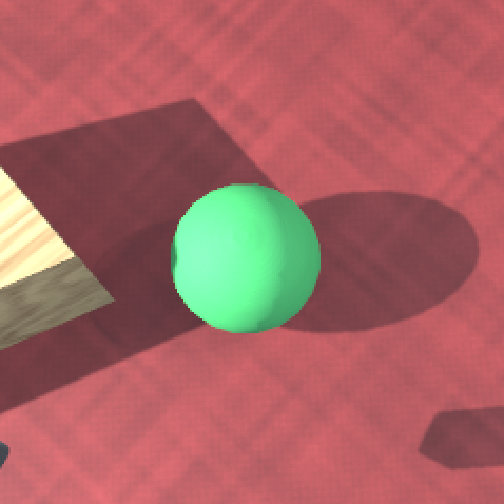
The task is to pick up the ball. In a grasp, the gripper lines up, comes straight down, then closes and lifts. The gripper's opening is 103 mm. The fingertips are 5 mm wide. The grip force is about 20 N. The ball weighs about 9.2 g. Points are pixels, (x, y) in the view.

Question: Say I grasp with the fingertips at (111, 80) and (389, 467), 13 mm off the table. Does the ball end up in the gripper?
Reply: Yes
